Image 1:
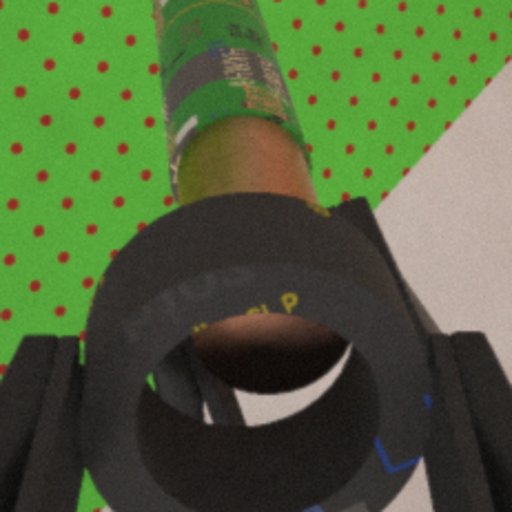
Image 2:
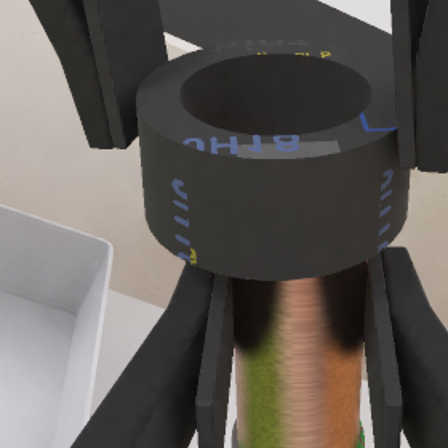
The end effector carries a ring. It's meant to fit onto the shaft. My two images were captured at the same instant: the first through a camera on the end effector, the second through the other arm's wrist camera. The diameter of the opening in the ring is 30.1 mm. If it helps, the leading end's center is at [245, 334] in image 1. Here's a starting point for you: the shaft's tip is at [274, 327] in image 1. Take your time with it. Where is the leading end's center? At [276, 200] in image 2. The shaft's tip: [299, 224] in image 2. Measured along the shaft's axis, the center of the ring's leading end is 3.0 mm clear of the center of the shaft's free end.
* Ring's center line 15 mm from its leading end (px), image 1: [255, 397]
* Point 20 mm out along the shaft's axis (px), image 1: [293, 416]
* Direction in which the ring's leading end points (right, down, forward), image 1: [-0.12, -0.34, 0.93]
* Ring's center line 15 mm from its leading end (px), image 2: [276, 119]
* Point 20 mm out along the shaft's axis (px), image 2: [300, 118]
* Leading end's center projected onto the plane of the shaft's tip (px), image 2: [276, 215]
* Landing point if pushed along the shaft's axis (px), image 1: [243, 321]

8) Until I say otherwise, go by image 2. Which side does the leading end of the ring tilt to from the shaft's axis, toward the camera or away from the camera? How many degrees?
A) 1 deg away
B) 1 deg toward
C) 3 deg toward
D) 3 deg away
C

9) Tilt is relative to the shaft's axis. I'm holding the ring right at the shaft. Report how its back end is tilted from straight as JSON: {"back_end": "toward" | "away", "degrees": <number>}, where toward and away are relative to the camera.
{"back_end": "away", "degrees": 3}

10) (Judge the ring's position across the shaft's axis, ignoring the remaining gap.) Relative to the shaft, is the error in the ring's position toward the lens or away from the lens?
Away from the lens

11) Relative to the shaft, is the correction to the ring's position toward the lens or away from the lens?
Toward the lens
